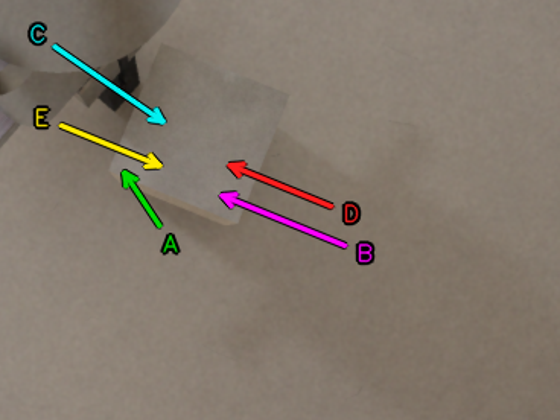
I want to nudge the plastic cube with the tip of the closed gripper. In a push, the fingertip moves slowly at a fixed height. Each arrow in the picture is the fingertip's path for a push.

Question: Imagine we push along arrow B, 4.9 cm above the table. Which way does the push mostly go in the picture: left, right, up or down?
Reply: left

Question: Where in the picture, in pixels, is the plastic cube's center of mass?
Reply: (196, 143)

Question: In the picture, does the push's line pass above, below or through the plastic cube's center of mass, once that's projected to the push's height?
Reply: Below it

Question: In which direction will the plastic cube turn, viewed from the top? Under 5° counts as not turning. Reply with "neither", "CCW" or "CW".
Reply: CW
